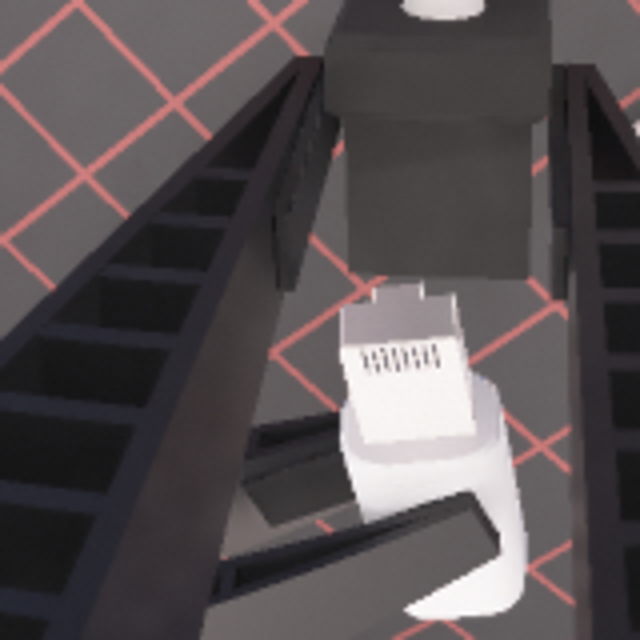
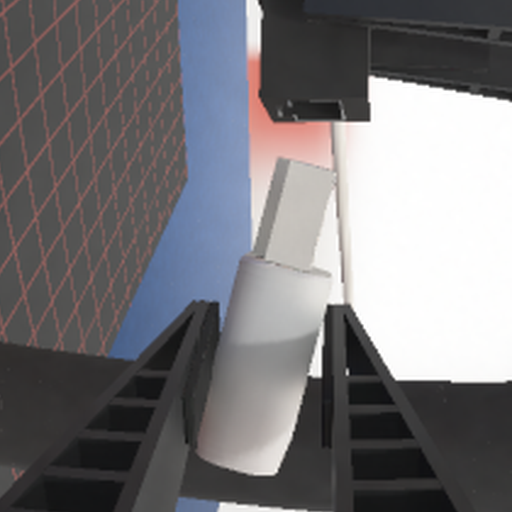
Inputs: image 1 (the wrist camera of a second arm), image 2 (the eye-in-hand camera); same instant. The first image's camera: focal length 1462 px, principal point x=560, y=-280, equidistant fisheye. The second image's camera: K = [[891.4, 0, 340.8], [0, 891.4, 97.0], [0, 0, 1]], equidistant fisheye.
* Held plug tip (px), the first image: x=397, y=320
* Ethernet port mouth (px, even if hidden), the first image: x=444, y=237
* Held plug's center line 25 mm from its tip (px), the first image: x=433, y=474
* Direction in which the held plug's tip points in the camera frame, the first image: [-0.09, -0.92, -0.37]
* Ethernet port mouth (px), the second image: x=317, y=110
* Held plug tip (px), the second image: x=314, y=166
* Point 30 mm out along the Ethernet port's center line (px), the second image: x=315, y=304
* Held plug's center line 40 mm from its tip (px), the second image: x=247, y=422
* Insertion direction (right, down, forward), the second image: [0.01, -0.97, 0.25]
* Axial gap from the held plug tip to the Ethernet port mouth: 9.6 mm
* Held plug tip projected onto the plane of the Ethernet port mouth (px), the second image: x=315, y=103
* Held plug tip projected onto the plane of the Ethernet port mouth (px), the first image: x=395, y=236
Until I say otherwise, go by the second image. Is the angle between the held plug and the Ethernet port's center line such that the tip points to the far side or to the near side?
Near side
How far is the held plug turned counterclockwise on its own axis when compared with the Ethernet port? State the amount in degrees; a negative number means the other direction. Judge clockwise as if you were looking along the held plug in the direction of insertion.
-4
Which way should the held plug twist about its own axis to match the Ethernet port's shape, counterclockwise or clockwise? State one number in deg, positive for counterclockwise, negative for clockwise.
4
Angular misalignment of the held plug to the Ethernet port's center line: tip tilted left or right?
Right
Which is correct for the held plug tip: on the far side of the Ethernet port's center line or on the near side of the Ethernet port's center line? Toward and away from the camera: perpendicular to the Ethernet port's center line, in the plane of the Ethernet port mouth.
Near side
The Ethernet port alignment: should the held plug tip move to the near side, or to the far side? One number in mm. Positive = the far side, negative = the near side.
4.7
